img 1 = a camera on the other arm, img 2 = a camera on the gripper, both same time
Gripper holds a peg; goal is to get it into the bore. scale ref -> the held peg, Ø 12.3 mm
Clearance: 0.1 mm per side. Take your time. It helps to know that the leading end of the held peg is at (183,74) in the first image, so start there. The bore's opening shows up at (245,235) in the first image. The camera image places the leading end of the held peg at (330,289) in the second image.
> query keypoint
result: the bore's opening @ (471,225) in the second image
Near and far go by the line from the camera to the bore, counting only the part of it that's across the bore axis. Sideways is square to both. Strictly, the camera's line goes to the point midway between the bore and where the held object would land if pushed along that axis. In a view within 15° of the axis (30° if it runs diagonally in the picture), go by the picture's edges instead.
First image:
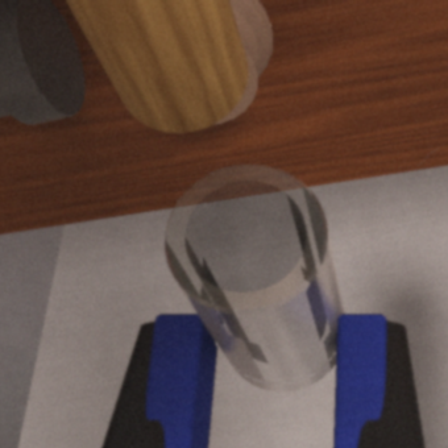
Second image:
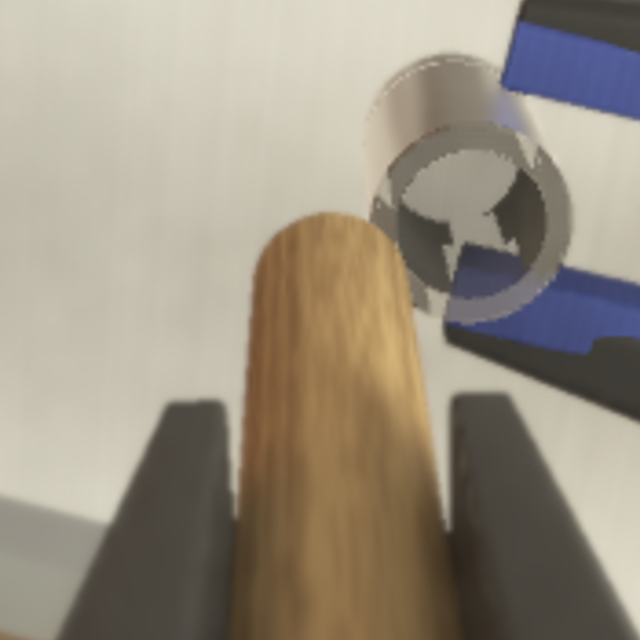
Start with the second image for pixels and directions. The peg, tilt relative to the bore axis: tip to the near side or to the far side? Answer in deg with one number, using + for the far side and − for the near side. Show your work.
Tip at (330,289)
50 mm back along its center line: (340,549)
If it were straight, that would be at (337,538)
The difference has a component of 10.8 px to the far side
At about 16.21 px/mm, that's 10.8 / 16.21 = 0.7 mm
Its tail end leans asin(0.7 / 50) = 1° that way, so its tip points to the near side
=> -1
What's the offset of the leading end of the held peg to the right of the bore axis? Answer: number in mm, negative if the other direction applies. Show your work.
Tip at (330,289), bore at (471,225)
Gap along the axis ≈ 11.5 mm
Pushed straight in, it lands at (329,250)
Its miss has a component of 144.5 px left
Scale that way ≈ 12.08 px/mm
Offset = 144.5 / 12.08 = 12.0 mm
=> -12.0
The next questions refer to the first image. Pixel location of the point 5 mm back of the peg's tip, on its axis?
(169,41)
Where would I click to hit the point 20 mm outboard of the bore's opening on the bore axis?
(203,131)
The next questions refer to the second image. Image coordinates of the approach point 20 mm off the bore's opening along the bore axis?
(490,294)
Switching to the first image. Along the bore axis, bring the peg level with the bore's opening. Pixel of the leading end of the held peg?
(209,139)
